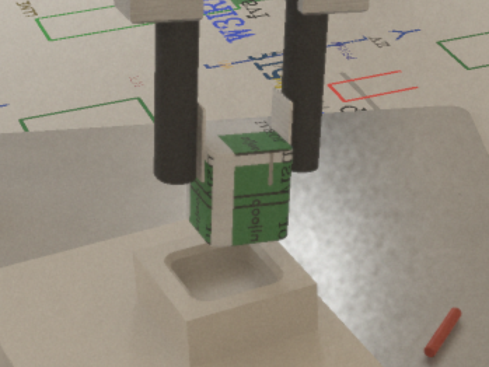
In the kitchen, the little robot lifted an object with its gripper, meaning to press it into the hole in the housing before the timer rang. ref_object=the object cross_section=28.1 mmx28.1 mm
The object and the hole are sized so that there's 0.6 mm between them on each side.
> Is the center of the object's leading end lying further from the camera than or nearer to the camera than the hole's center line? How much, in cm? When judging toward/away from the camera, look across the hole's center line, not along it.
0.6 cm further
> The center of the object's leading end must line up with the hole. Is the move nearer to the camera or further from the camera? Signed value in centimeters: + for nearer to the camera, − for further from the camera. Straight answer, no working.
0.6
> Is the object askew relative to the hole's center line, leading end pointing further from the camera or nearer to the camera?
Nearer
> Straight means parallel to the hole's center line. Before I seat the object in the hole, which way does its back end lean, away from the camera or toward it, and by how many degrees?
Away from the camera, by 7 degrees.
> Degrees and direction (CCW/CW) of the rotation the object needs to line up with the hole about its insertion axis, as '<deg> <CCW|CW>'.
4 CCW
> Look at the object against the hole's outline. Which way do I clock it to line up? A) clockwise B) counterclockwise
B
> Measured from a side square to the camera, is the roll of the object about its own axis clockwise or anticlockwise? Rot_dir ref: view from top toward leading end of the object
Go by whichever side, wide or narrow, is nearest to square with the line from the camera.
Anticlockwise
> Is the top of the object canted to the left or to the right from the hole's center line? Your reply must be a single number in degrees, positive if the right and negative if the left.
5
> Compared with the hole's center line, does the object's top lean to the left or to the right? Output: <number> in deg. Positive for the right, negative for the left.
5
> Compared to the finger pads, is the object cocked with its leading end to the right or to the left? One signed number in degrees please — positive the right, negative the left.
0
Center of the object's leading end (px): (236, 227)
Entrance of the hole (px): (223, 267)
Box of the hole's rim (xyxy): [165, 235, 282, 300]
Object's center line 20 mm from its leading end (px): (238, 171)
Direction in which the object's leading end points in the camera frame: [-0.08, 0.86, 0.50]
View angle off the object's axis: 66°
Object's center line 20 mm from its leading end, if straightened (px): (233, 175)
